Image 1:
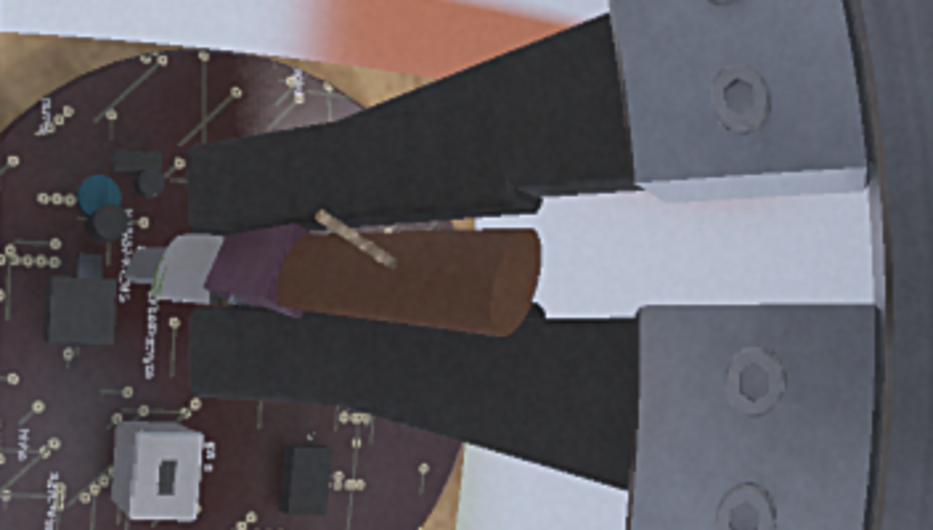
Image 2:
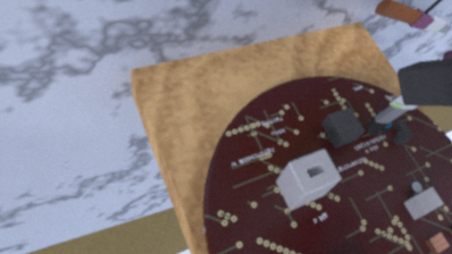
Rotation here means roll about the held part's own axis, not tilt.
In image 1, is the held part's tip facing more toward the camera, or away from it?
Away
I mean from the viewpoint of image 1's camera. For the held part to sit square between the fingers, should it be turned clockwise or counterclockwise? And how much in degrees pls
26 degrees counterclockwise
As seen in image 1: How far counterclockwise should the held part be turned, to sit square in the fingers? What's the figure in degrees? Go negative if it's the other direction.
+26
